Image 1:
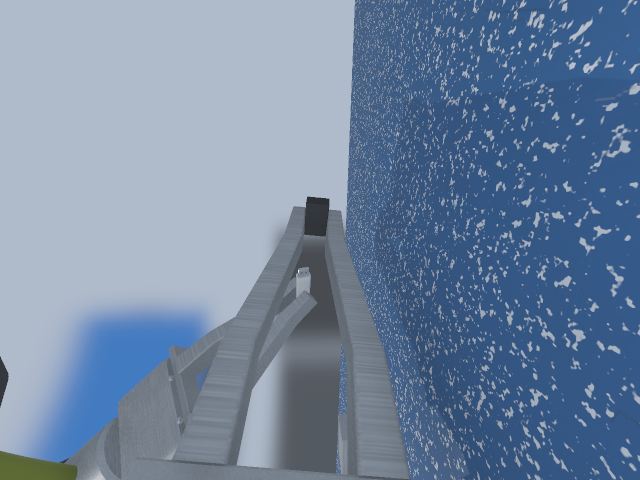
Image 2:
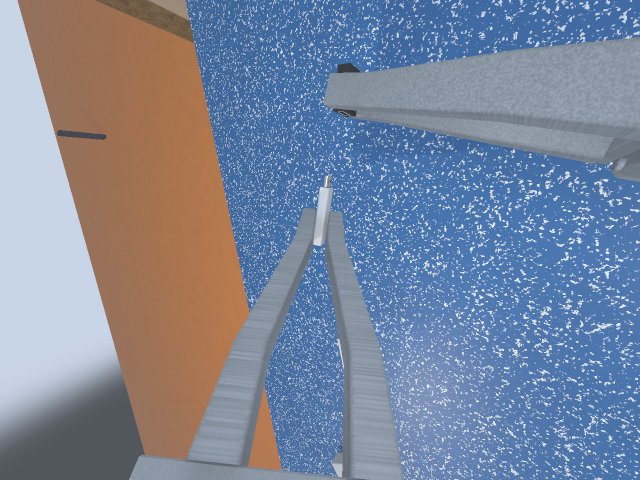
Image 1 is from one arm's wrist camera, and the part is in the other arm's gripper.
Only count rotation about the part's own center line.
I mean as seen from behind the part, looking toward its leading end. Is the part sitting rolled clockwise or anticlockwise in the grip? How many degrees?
17° anticlockwise
